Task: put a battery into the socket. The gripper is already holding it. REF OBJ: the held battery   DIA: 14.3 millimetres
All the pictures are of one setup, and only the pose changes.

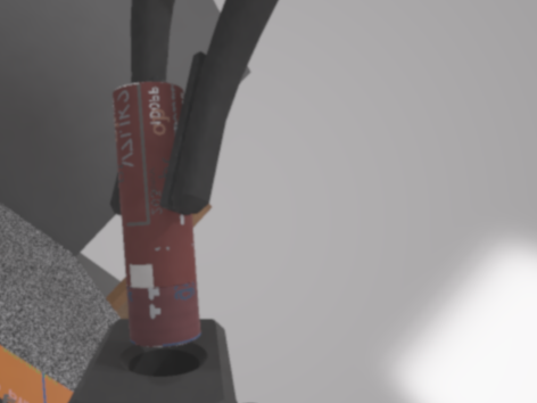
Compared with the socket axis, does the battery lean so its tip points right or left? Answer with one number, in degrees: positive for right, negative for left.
+3.5

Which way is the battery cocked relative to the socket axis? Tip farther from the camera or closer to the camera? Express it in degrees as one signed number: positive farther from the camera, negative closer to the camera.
-6.7

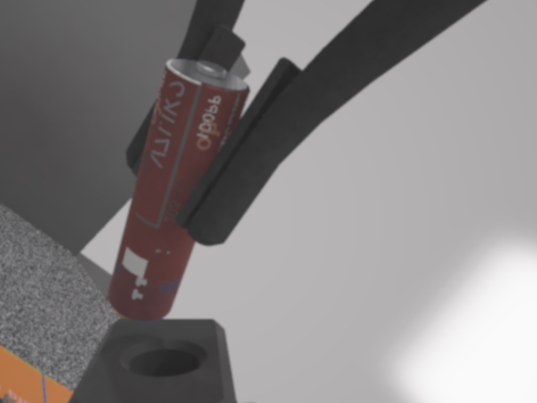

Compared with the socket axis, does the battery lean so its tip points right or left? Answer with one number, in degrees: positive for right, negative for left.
-14.2

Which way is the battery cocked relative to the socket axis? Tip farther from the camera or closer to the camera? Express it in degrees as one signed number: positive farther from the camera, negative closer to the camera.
+25.9

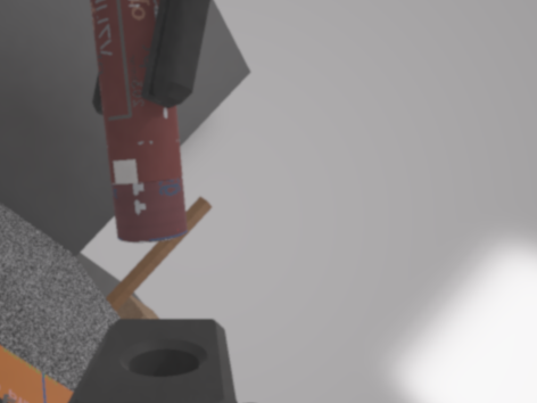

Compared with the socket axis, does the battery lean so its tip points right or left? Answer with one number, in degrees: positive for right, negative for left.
+4.9

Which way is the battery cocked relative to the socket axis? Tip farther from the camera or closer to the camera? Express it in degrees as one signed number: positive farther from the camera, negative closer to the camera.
+1.7

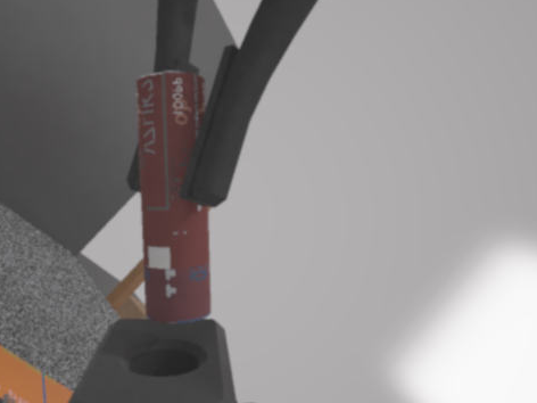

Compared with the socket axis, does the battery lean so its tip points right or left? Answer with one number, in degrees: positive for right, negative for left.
+1.6

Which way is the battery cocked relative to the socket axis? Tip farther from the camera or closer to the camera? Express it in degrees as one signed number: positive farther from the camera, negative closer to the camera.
-2.2

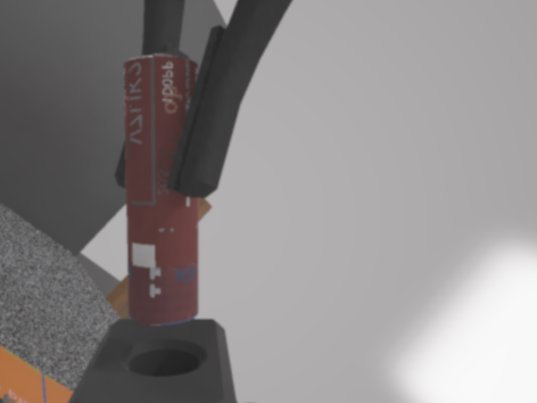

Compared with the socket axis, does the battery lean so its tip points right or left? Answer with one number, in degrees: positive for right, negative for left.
0.0

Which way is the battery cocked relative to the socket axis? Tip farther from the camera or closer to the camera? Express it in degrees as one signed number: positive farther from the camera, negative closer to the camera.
0.0

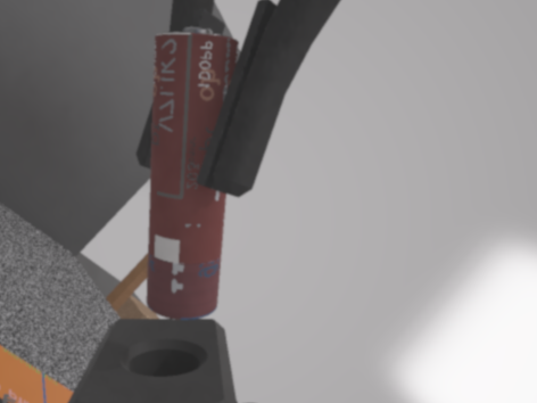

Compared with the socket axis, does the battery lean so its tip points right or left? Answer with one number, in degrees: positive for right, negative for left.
-3.0

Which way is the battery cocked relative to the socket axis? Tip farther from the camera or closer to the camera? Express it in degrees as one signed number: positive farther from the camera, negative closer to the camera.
+8.9

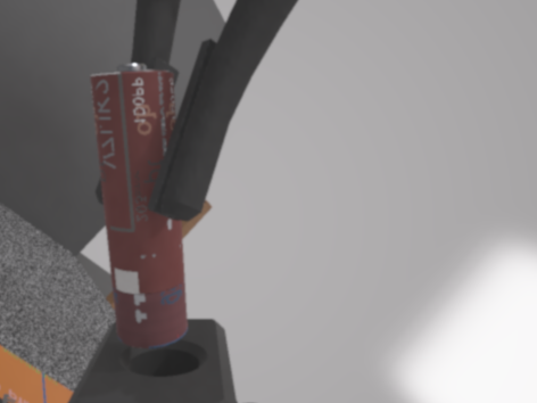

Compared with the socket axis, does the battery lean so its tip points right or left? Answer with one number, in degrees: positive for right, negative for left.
+3.3

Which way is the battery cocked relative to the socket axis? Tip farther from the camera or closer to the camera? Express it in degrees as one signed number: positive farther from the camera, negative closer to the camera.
+8.1

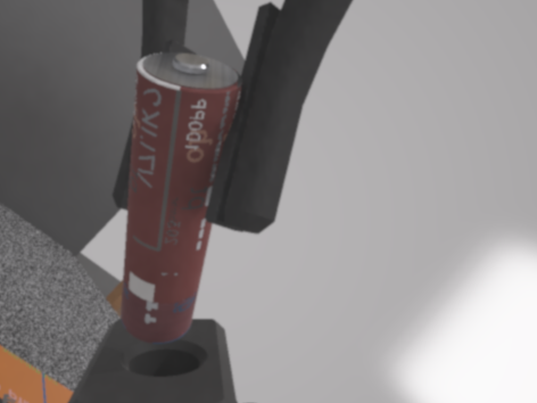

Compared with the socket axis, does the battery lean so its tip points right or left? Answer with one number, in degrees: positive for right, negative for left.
-5.9

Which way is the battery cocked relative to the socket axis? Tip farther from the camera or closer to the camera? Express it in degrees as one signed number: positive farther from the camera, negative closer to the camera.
+30.5
